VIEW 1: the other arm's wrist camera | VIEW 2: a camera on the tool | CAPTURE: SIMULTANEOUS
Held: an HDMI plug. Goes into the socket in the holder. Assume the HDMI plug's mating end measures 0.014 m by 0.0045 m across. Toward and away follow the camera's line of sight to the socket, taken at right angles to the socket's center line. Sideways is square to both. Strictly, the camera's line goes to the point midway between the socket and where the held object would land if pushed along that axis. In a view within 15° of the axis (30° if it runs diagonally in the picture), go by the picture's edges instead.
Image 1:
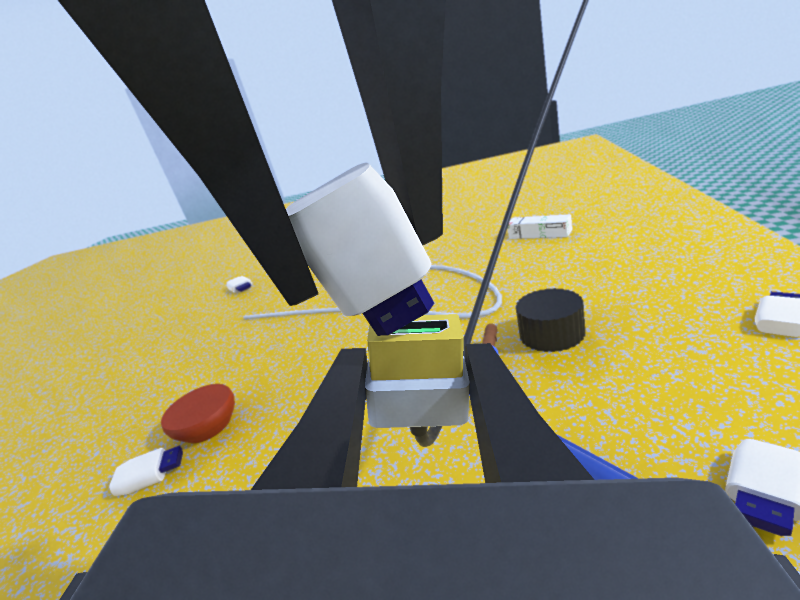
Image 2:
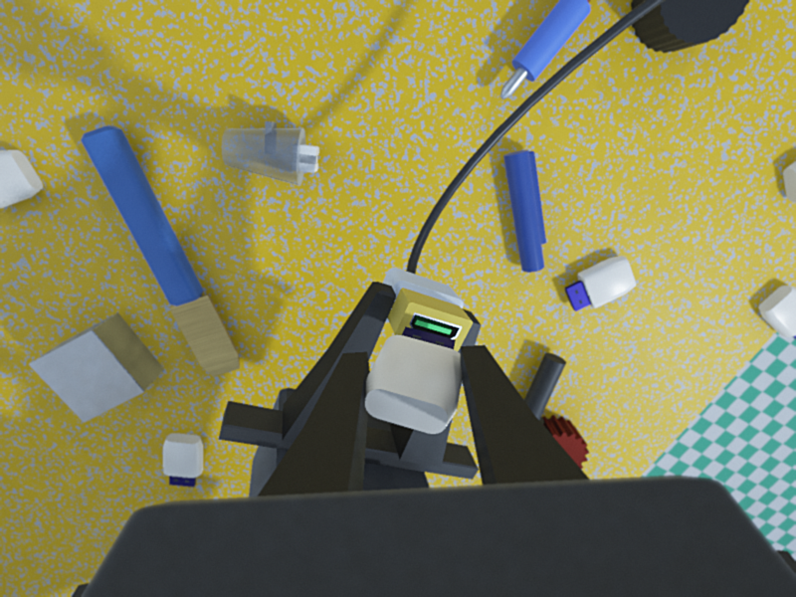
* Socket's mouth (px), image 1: (414, 327)
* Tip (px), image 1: (406, 319)
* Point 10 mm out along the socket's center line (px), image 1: (413, 286)
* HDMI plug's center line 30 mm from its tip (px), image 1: (332, 199)
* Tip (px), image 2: (428, 339)
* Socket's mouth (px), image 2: (434, 328)
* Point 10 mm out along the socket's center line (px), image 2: (445, 347)
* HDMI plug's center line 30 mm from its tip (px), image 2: (407, 405)
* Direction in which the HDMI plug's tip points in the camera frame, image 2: [0.20, -0.38, 0.90]
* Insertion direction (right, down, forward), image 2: [-0.22, -0.42, 0.88]
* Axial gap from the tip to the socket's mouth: 3.4 mm
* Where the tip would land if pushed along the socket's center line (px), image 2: (425, 333)
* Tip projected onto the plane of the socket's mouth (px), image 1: (406, 332)
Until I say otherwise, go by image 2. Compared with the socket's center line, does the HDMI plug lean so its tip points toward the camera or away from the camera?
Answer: Away
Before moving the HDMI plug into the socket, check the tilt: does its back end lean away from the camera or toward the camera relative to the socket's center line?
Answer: Toward
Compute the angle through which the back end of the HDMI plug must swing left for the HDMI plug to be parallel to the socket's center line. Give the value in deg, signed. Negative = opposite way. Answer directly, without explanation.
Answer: -20.5
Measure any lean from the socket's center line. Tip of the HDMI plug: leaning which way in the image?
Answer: Right
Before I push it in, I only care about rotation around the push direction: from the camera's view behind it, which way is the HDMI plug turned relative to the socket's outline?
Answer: Counterclockwise
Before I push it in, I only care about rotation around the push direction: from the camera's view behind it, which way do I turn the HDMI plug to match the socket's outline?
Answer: Clockwise
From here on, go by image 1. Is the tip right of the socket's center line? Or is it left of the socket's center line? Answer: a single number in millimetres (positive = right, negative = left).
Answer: -1.8
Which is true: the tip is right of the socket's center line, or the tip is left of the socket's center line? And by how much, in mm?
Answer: Left, 1.8 mm
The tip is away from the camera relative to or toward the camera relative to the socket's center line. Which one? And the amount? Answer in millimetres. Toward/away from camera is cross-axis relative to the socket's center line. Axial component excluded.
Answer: Toward, 2.2 mm
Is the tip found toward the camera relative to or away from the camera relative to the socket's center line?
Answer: Toward
